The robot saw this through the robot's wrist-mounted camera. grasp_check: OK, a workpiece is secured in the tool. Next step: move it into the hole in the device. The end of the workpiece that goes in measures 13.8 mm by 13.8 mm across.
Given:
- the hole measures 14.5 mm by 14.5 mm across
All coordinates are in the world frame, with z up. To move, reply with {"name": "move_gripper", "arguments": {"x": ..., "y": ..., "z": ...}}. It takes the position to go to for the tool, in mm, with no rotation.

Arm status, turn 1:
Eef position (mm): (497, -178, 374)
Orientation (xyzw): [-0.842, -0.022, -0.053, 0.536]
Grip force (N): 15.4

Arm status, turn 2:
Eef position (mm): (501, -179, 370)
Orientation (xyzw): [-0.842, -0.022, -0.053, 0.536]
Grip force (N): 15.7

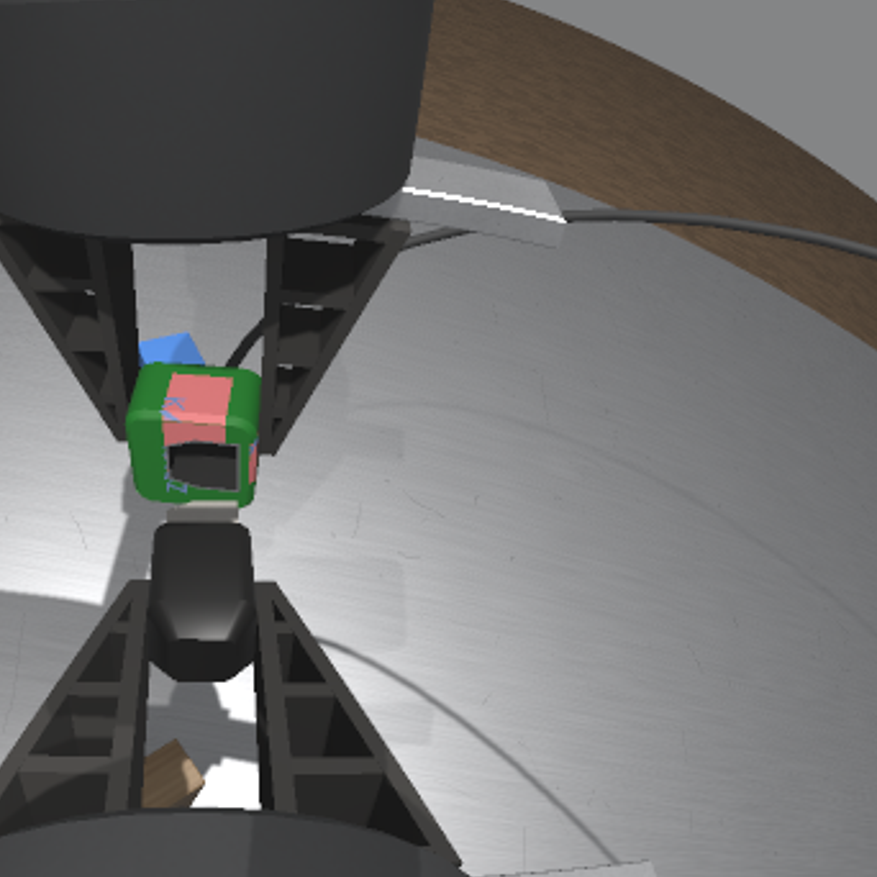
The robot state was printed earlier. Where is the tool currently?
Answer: (501, -179, 370)
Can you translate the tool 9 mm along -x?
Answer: {"name": "move_gripper", "arguments": {"x": 492, "y": -179, "z": 370}}
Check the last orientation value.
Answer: [-0.842, -0.022, -0.053, 0.536]
